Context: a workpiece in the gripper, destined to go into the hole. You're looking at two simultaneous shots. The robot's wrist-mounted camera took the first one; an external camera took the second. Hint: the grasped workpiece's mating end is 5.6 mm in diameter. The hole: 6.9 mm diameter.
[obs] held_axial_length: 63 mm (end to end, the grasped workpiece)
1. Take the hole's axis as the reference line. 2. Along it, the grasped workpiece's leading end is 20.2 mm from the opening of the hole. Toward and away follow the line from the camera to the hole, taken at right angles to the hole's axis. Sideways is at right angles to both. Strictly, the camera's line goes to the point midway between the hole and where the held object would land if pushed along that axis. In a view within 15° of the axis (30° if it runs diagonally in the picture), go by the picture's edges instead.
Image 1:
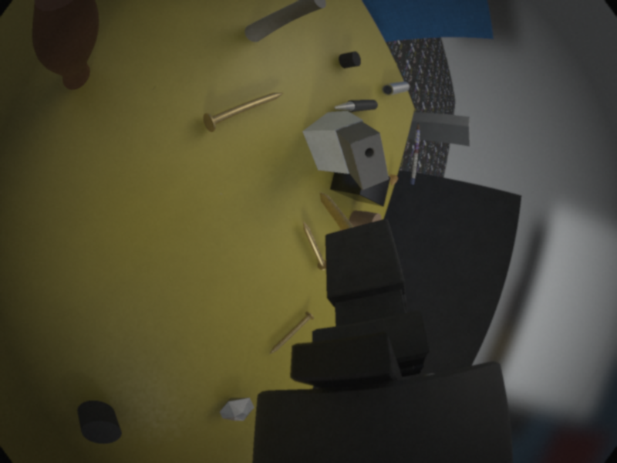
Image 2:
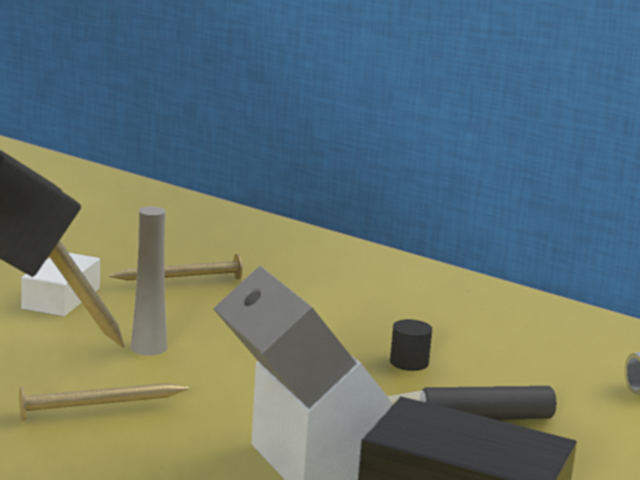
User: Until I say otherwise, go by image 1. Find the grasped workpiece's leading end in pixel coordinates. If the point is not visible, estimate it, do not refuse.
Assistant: (320, 192)
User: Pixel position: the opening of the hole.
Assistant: (369, 152)
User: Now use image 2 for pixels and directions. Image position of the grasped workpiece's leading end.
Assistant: (123, 346)
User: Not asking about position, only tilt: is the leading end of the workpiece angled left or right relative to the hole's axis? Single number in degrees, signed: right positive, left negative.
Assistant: -6.9
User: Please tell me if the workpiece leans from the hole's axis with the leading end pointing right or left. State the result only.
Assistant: left
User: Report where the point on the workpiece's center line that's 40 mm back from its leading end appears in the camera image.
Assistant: (59, 256)
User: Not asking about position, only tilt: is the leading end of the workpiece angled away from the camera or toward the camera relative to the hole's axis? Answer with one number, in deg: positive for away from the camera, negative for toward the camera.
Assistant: -0.3
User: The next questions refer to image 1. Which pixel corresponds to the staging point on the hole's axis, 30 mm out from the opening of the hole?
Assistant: (391, 172)
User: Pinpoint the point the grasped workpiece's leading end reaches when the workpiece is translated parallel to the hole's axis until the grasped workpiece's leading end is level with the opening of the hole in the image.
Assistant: (312, 177)
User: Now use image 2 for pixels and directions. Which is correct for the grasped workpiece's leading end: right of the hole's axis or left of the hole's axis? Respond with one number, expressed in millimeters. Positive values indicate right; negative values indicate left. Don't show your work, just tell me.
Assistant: -42
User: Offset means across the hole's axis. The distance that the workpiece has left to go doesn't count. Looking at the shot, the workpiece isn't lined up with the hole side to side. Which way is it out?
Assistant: Left
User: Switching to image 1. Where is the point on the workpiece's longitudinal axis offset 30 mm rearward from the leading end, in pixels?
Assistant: (341, 220)
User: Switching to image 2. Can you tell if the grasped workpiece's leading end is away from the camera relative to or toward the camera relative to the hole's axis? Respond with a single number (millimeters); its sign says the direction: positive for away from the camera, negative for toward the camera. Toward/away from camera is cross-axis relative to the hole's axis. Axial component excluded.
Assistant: -3
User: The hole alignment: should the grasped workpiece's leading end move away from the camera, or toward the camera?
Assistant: away
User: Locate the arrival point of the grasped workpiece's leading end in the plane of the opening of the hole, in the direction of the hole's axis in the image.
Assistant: (159, 384)
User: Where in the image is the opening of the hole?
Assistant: (251, 297)
